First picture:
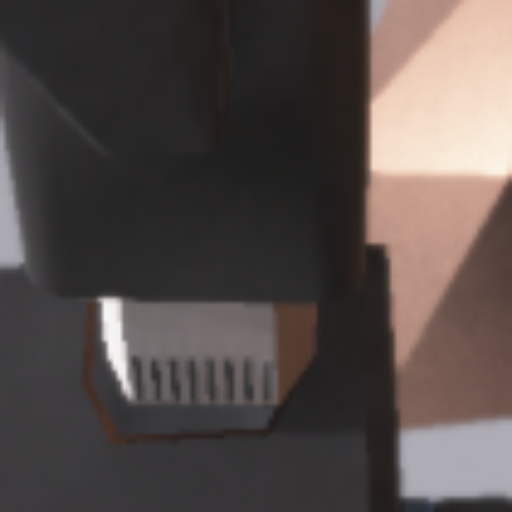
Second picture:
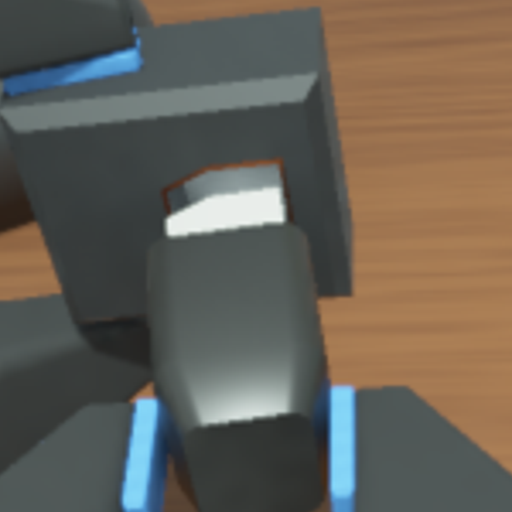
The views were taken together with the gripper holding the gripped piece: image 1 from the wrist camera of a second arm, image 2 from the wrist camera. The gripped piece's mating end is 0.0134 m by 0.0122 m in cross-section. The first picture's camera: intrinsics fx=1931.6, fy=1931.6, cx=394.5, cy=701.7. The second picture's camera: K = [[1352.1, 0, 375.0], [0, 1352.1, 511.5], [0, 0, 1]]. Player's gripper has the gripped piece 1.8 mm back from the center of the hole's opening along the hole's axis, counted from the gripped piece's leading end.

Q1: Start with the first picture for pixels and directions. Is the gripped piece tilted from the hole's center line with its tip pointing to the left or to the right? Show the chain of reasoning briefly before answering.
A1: Tip at (212, 345)
10 mm back along its center line: (202, 217)
If it were straight, that would be at (191, 229)
The difference has a component of 13.6 px to the right
At about 16.34 px/mm, that's 13.6 / 16.34 = 0.8 mm
Its rear end leans asin(0.8 / 10) = 5° that way, so its tip points to the left
=> left

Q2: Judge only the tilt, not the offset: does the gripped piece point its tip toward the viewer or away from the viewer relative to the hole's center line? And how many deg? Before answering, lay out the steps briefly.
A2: Tip at (212, 345)
10 mm back along its center line: (202, 217)
If it were straight, that would be at (191, 229)
The difference has a component of 11.8 px away from the viewer
At about 11.28 px/mm, that's 11.8 / 11.28 = 1.0 mm
Its rear end leans asin(1.0 / 10) = 6° that way, so its tip points toward the viewer
=> toward, 6°

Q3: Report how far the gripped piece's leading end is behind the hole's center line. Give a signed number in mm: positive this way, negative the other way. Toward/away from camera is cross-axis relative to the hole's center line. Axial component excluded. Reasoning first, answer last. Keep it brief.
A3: The first picture: tip at (212, 345), hole at (193, 361)
The second picture: tip at (230, 243), hole at (232, 223)
Let g be the gap along the axis, d the offset away from the first picture's camera, and s the offset to the right in the first picture
s ≈ 1.4 mm
In the first picture it looks 0.8 mm out along the axis: 0.7 g + 0.72 d - 0.01 s = 0.8
In the second picture it looks 2.3 mm out along the axis: 0.58 g - 0.34 d + 0.74 s = 2.3
Solving: g = 1.8 mm, d = -0.6 mm
=> -0.6

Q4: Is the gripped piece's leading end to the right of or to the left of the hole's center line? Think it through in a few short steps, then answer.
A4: Tip at (212, 345), hole at (193, 361)
Gap along the axis ≈ 1.8 mm
Pushed straight in, it lands at (215, 364)
Its miss has a component of 20.6 px to the right
Scale that way ≈ 15.12 px/mm
Offset = 20.6 / 15.12 = 1.4 mm
=> right

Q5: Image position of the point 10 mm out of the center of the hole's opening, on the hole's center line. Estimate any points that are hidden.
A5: (172, 248)

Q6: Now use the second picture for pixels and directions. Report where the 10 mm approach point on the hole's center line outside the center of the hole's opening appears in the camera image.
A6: (226, 278)

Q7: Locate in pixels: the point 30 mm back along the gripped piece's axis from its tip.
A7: (252, 441)

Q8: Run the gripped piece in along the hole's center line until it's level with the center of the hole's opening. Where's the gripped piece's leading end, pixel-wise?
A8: (231, 234)
